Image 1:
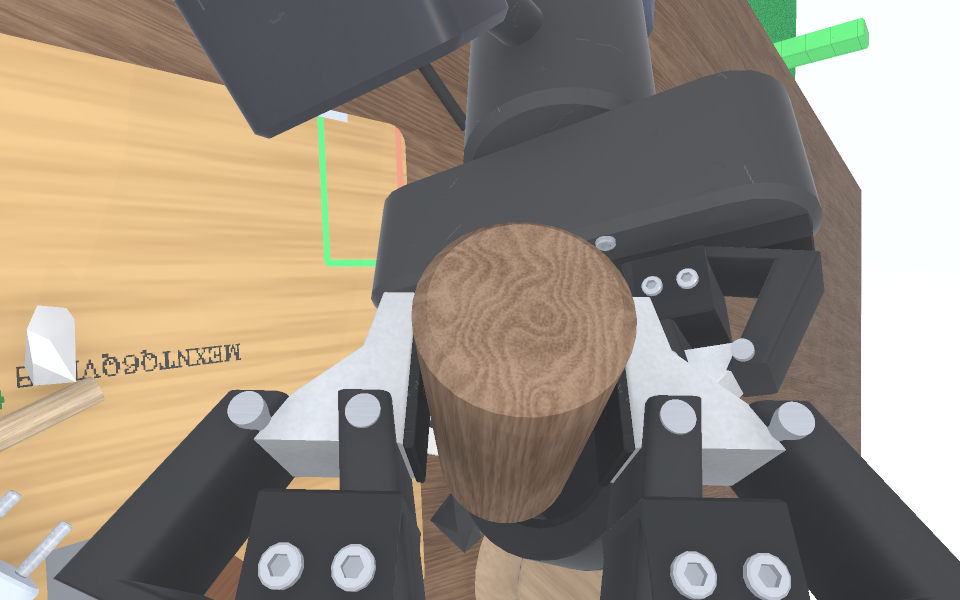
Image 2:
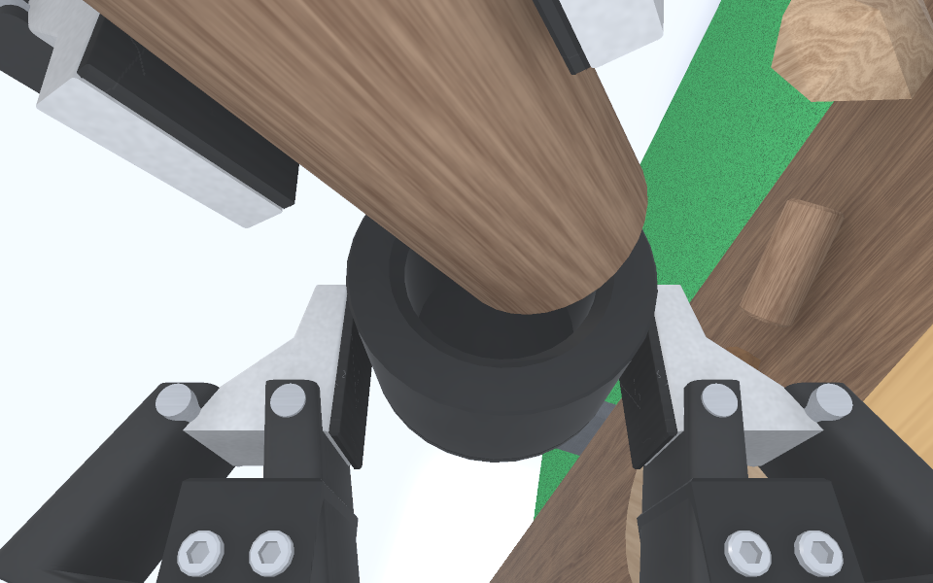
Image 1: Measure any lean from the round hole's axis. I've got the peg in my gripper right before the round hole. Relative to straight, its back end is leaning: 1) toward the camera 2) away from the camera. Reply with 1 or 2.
1
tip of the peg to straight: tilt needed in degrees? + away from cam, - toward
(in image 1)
-25.6°
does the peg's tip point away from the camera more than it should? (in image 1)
yes
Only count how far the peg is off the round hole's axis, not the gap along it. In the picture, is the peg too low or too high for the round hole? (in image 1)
It's too low in the picture.
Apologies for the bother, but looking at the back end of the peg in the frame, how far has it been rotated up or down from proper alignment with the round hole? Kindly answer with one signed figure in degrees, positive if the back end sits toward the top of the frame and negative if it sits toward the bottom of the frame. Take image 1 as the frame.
+16.5°
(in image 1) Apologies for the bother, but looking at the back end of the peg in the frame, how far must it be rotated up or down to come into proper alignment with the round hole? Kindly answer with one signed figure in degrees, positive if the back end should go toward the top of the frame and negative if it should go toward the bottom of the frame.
-16.5°
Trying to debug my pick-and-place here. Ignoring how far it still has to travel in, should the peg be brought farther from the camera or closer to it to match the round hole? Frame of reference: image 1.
Closer
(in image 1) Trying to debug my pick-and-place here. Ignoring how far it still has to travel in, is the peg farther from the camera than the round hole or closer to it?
Farther
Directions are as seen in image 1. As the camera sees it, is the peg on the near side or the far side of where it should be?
the far side
